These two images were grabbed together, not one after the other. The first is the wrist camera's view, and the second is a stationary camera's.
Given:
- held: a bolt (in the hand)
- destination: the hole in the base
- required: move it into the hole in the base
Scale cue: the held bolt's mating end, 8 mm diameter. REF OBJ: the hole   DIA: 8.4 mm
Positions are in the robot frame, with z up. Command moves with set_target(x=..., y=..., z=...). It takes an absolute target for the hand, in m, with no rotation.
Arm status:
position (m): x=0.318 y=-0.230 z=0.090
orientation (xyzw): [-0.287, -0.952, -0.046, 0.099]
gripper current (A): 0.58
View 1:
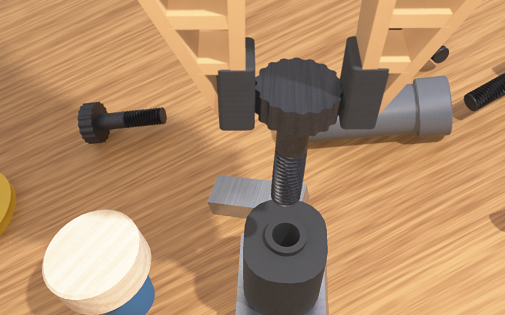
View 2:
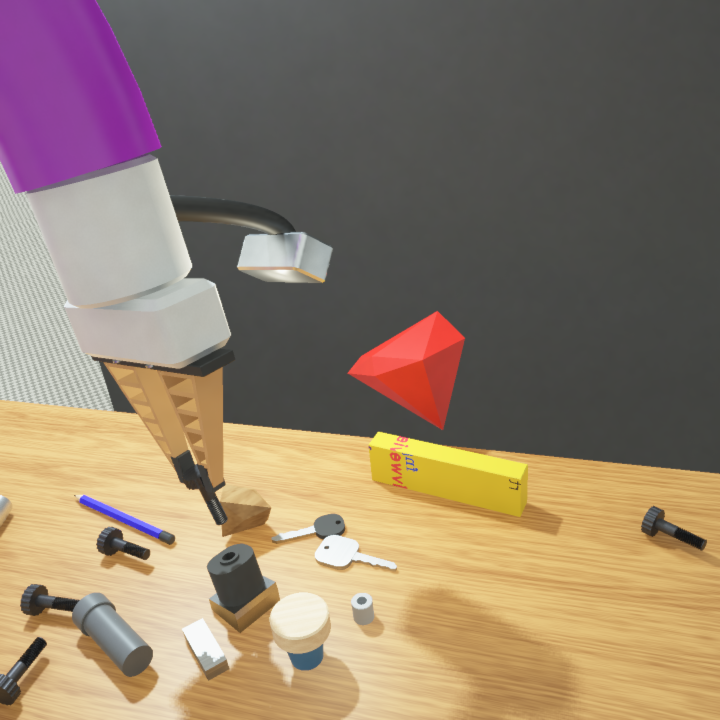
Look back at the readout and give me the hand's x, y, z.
x=0.318 y=-0.230 z=0.090
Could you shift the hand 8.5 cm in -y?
set_target(x=0.318, y=-0.315, z=0.090)
